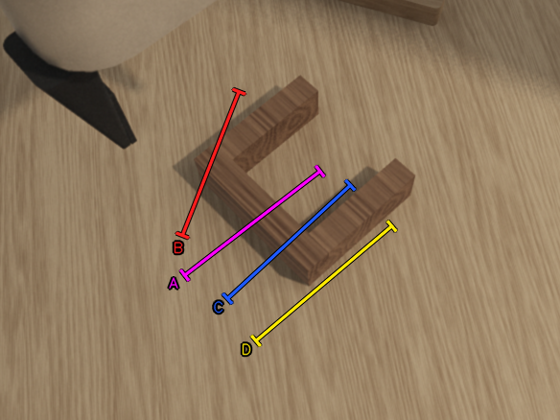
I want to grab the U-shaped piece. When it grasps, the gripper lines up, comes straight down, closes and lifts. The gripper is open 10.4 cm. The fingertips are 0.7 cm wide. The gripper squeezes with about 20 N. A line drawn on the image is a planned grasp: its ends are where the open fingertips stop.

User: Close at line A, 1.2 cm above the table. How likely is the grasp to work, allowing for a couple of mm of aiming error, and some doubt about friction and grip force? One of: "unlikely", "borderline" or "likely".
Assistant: likely
